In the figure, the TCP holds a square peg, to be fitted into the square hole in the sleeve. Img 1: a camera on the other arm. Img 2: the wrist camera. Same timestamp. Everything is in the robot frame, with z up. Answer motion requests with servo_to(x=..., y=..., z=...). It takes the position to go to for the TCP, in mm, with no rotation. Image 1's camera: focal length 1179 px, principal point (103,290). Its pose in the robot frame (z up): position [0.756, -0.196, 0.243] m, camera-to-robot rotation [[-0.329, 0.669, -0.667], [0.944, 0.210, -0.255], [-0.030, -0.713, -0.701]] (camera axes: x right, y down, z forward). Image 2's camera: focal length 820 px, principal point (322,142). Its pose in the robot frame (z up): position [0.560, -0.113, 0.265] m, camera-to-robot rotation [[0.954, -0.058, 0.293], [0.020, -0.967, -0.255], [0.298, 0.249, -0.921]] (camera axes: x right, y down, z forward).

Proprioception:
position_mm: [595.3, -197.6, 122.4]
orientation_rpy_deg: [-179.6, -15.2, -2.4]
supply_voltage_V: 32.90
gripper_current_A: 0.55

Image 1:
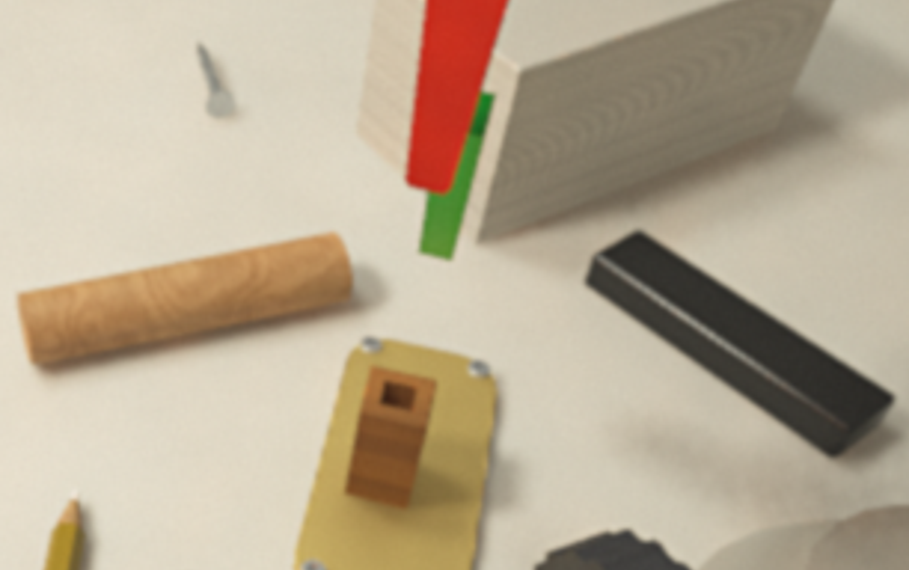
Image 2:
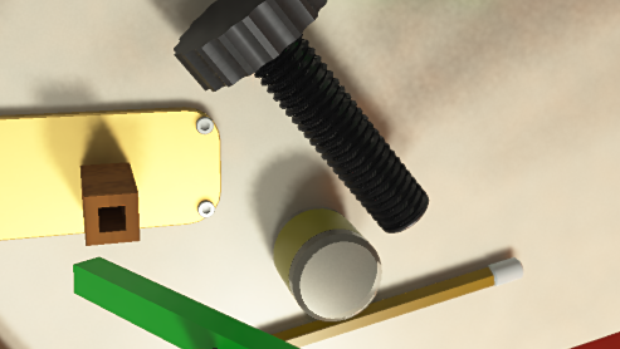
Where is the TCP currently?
[595.3, -197.6, 122.4]
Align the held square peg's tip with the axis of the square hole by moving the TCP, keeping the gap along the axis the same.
servo_to(x=603.7, y=-198.8, z=122.4)
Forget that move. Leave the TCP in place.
servo_to(x=595.3, y=-197.6, z=122.4)
